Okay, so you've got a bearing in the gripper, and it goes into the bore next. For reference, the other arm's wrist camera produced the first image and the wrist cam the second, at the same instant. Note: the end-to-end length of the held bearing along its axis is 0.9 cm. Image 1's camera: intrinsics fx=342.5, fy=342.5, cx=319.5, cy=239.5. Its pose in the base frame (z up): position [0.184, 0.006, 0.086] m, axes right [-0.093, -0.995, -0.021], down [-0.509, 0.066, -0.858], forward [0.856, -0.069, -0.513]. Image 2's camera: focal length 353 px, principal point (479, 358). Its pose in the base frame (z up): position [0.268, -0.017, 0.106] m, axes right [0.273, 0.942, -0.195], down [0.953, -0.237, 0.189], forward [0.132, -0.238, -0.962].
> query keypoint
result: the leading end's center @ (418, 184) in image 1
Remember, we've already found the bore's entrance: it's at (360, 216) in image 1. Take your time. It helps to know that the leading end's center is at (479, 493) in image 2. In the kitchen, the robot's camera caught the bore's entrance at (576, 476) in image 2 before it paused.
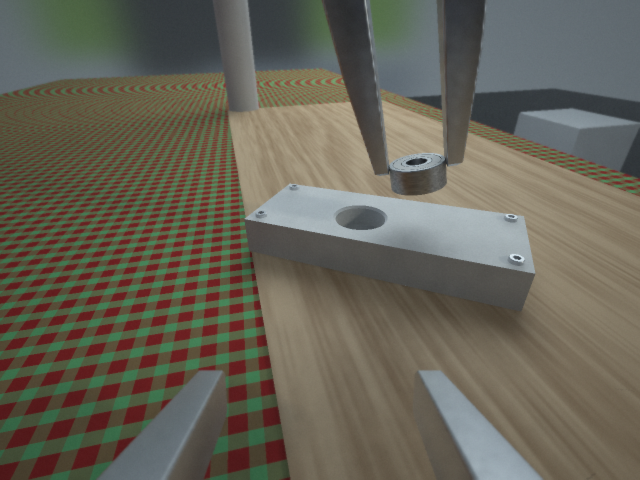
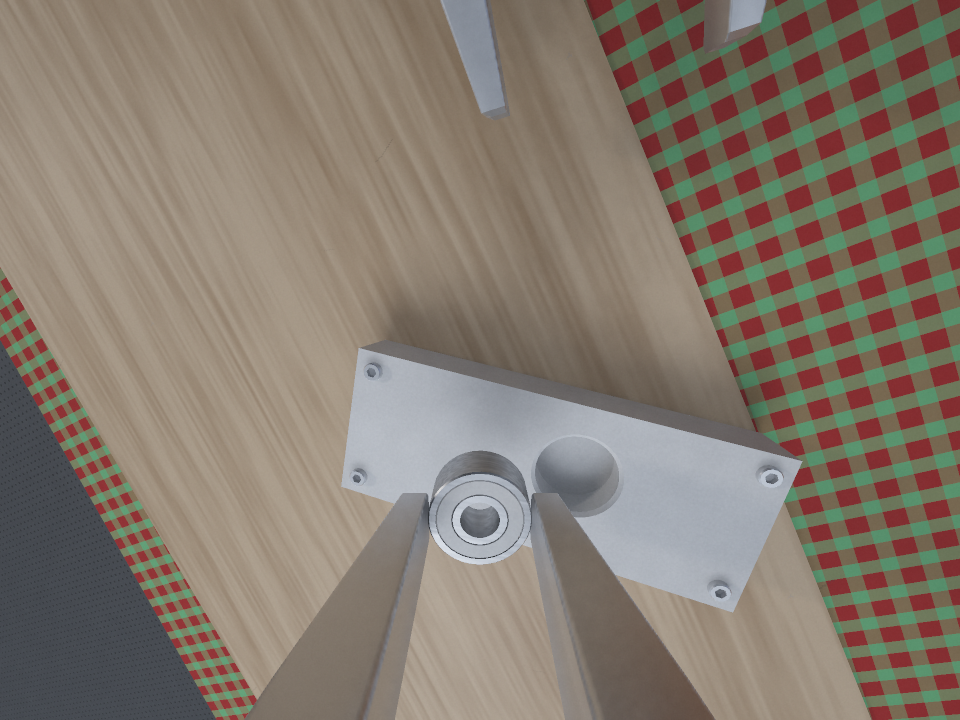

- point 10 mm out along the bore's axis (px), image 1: (361, 195)
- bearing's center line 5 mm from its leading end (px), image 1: (417, 172)
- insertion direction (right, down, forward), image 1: [0.02, 0.86, 0.51]
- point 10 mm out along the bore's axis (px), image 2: (579, 498)
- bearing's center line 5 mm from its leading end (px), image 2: (479, 507)
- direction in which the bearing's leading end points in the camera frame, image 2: [0.00, -0.20, 0.98]
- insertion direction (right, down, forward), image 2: [0.19, -0.19, 0.96]
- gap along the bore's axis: 17.5 mm
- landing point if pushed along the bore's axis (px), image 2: (492, 458)
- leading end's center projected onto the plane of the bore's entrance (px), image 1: (413, 223)
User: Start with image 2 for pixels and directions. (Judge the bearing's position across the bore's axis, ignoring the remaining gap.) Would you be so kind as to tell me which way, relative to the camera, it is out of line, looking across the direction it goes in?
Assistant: Toward the camera
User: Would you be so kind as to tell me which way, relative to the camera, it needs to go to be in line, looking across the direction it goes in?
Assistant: Away from the camera
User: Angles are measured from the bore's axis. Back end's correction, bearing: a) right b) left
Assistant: b
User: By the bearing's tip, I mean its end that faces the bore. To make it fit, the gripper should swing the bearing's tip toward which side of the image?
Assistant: Right
